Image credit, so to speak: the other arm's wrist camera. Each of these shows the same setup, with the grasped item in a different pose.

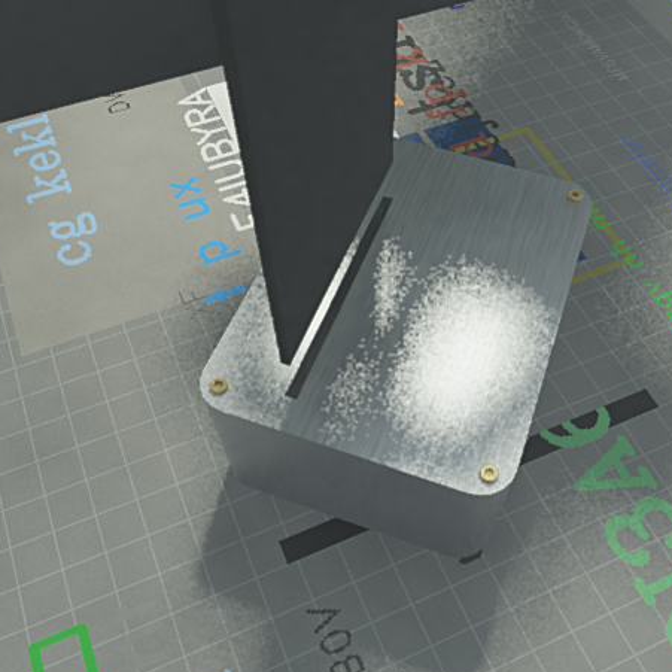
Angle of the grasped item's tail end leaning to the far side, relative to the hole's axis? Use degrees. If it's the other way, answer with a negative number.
0
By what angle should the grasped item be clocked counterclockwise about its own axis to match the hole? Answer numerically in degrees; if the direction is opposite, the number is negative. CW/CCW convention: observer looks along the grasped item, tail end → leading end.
0
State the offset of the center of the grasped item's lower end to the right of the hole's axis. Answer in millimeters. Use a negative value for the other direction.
0.0
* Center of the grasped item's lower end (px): [342, 253]

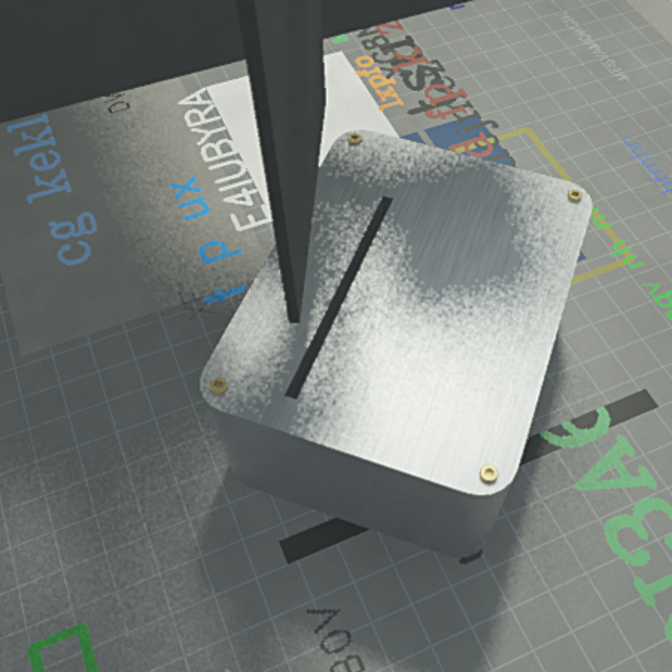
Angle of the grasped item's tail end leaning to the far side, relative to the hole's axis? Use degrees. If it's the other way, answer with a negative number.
0
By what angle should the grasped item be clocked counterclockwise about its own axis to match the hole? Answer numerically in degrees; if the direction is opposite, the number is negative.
-17
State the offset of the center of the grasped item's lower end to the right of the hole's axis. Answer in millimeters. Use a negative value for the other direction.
-6.4
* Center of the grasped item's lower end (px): [309, 200]

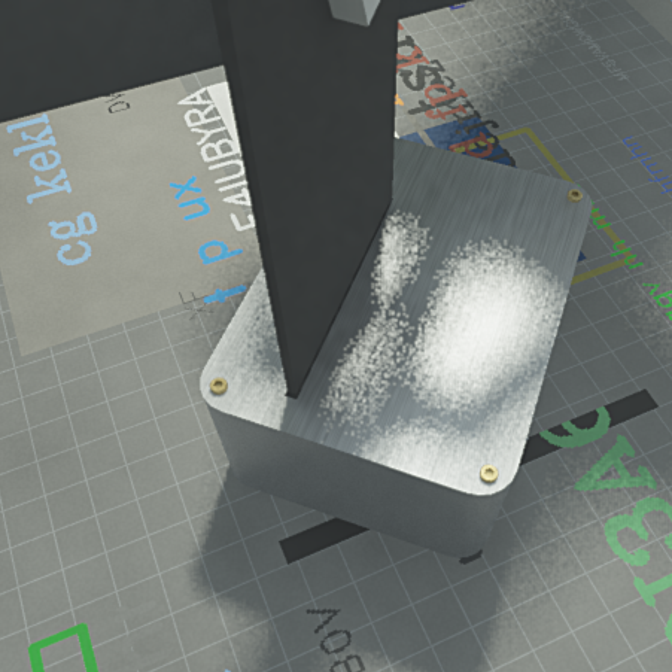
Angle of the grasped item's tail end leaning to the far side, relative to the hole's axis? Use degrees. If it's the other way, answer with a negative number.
0
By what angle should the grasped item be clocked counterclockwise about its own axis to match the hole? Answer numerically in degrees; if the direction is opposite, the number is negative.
0
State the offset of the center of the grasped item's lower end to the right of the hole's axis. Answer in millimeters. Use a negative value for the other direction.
0.2
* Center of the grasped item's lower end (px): [344, 285]
